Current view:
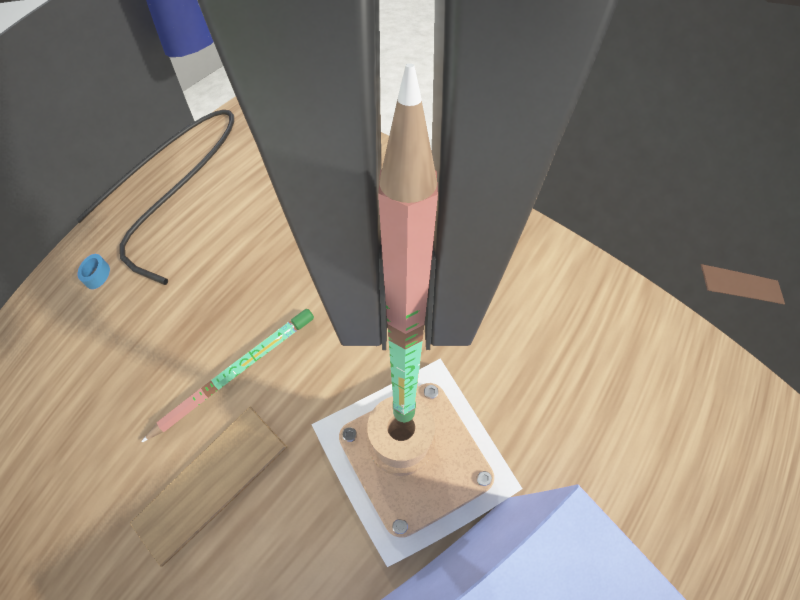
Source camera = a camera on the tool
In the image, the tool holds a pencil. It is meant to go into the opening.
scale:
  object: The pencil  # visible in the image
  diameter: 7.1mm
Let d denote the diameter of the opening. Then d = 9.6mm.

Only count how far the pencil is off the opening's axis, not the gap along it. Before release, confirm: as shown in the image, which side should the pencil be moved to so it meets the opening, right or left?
Left

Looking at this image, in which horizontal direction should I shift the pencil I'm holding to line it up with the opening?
To the left.

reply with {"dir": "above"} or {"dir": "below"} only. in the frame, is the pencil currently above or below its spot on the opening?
{"dir": "above"}

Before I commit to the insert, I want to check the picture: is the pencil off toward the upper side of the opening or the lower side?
It's off toward the upper side in the picture.

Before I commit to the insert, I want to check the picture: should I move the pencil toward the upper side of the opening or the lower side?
Move it toward the lower side in the picture.
